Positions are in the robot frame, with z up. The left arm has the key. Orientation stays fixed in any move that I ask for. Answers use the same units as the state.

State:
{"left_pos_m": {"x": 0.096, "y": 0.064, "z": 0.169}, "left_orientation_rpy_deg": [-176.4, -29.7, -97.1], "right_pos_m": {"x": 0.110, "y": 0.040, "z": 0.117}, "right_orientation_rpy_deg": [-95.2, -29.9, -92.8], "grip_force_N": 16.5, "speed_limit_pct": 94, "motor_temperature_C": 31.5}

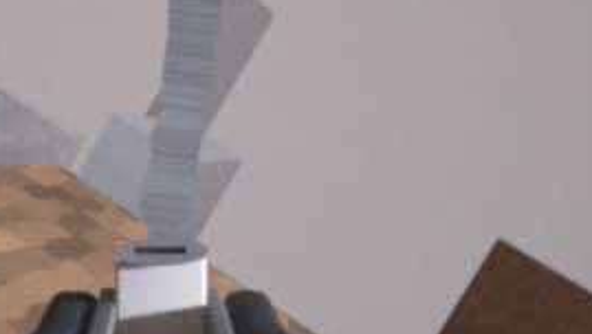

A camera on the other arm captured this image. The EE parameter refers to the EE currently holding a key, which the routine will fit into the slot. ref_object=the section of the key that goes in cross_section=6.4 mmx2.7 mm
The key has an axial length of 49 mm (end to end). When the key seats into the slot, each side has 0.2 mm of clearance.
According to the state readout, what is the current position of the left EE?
{"x": 0.096, "y": 0.064, "z": 0.169}
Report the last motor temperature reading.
31.5 C
